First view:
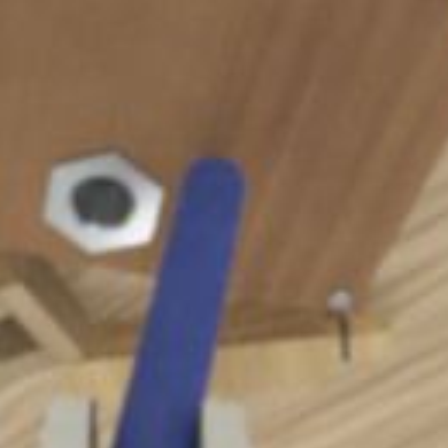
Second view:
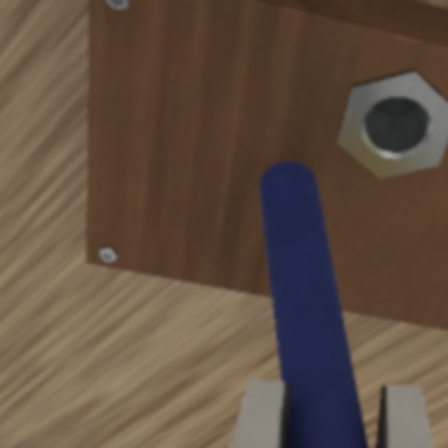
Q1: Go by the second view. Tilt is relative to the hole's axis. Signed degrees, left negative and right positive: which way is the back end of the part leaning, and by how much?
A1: +9°

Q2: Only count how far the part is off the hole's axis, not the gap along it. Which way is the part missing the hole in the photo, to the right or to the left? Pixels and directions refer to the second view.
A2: It's missing it to the left.

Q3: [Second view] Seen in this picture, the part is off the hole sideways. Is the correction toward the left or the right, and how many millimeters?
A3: Toward the right, 22.7 mm

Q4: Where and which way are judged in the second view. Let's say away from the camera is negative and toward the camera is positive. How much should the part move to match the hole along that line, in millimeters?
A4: +11.2 mm

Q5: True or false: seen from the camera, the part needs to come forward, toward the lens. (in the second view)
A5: True
